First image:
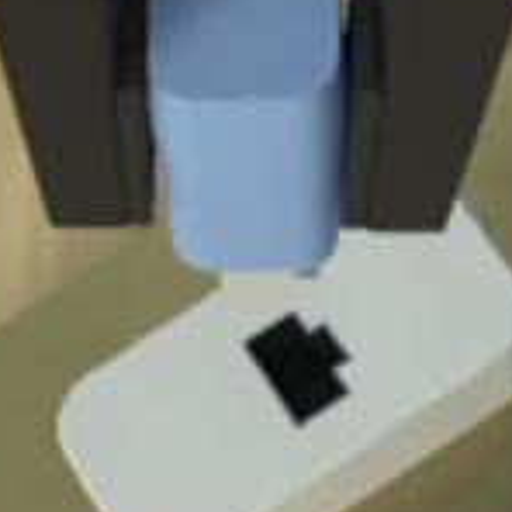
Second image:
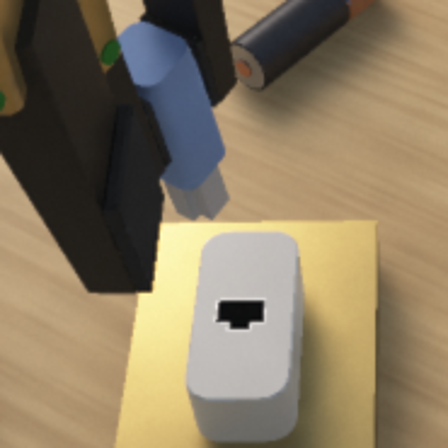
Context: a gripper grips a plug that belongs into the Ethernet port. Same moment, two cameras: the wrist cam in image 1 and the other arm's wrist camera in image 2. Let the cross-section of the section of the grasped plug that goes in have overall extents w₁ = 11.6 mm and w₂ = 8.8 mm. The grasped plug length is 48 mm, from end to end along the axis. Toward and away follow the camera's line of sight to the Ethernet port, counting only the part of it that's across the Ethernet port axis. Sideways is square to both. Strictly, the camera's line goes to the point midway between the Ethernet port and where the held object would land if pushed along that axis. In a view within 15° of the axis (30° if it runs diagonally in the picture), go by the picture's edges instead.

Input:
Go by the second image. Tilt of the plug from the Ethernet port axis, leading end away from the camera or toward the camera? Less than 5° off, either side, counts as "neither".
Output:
Away
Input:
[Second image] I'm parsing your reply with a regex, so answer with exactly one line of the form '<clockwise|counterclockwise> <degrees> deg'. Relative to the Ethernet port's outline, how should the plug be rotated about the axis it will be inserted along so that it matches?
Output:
counterclockwise 32 deg
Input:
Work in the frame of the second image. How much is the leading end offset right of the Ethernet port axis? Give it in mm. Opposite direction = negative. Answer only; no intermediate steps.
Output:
-4
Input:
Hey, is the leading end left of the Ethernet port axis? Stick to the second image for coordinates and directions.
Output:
Yes
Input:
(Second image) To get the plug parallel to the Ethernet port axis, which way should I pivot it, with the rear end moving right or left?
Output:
Right
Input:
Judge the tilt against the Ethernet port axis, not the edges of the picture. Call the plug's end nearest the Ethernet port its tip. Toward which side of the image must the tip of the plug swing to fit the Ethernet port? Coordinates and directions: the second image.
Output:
Left
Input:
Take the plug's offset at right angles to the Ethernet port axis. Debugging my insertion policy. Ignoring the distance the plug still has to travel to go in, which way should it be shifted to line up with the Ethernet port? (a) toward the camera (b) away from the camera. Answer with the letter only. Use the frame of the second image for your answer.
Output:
b
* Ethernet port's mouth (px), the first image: (295, 368)
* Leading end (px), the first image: (260, 253)
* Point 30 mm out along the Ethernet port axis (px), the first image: (249, 279)
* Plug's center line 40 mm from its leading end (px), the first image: (247, 59)
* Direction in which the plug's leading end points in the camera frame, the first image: [0.03, 0.36, 0.93]
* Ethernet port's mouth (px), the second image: (240, 311)
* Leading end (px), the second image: (200, 200)
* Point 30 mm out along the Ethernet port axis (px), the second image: (224, 232)
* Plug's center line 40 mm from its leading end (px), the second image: (154, 81)
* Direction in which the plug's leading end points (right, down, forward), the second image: [0.07, 0.50, 0.86]
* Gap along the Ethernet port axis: 43 mm
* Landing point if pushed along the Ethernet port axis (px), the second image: (226, 316)
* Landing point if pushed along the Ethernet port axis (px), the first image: (324, 384)
